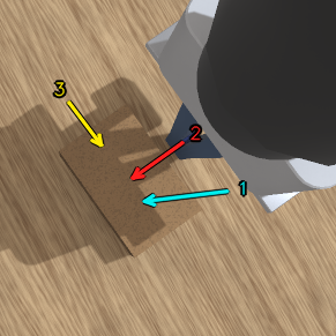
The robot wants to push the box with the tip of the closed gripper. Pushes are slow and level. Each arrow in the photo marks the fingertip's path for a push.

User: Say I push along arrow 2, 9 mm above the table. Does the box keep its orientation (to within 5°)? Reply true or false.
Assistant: true
